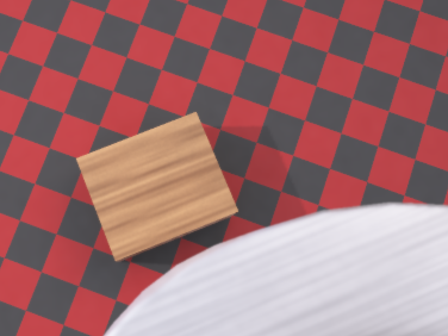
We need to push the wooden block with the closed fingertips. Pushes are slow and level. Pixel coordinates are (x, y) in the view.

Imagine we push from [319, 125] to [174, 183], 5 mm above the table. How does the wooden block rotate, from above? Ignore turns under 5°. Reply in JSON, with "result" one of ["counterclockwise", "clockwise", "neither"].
{"result": "neither"}

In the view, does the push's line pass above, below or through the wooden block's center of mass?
Through it

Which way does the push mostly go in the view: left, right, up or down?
left
